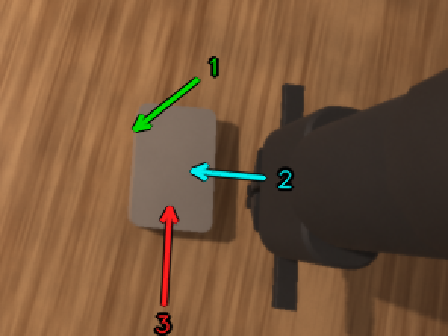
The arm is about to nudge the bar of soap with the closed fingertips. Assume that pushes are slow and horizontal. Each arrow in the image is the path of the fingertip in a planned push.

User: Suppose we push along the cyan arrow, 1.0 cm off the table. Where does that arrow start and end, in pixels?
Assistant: From (263, 177) to (193, 171)

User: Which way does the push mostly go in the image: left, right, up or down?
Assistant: left

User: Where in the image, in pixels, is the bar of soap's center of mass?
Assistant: (171, 167)

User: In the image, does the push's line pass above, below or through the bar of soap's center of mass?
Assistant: Through it

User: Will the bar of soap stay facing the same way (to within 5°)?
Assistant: Yes
